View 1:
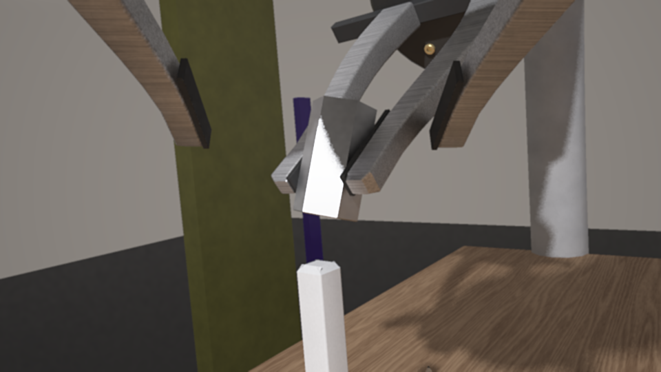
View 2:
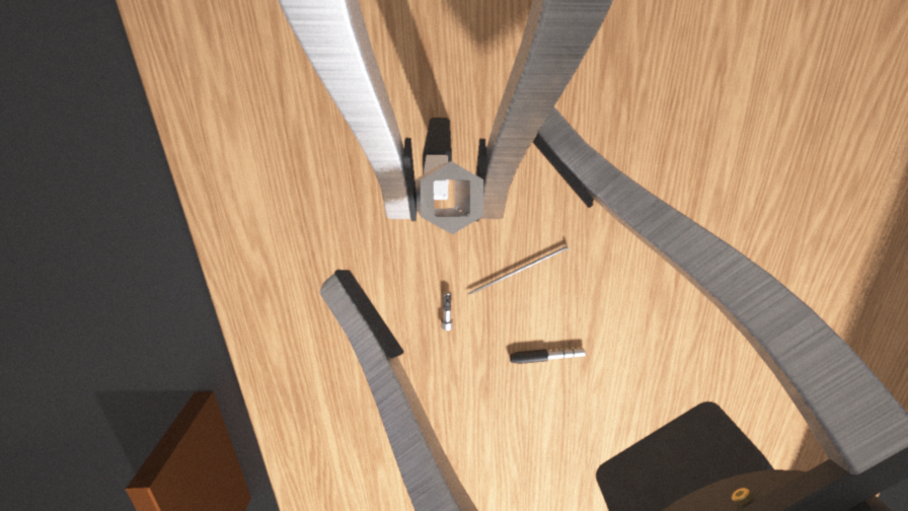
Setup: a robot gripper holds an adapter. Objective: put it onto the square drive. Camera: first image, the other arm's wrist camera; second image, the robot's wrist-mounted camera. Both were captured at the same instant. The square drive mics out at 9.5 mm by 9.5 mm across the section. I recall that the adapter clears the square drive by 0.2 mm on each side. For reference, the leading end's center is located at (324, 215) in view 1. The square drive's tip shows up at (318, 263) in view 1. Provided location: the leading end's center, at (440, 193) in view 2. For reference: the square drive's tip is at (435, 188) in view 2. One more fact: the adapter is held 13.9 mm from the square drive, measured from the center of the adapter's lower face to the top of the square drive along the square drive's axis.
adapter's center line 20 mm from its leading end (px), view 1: (336, 149)
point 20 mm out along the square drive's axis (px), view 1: (312, 196)
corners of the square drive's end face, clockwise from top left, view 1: (299, 265), (317, 259), (336, 261), (319, 268)
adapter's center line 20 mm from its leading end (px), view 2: (446, 196)
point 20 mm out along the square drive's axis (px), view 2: (434, 206)
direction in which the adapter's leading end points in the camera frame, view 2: [-0.13, -0.17, 0.98]
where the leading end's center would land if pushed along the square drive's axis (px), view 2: (440, 182)
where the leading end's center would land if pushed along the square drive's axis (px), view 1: (328, 262)
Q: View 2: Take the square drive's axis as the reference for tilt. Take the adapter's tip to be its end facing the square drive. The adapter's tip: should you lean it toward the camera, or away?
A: toward
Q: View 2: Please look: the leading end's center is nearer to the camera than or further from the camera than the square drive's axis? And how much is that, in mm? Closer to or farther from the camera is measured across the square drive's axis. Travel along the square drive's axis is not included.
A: nearer, 2.5 mm
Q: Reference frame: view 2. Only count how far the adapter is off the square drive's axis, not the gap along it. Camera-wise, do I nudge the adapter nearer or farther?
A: farther
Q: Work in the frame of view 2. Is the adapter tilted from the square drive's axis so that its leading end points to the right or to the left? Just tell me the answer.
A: left
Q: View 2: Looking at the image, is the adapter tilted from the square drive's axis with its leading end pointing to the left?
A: yes
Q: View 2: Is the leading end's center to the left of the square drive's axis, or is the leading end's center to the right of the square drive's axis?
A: right
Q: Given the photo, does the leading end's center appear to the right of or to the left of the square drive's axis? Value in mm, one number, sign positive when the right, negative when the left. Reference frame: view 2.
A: 1.8
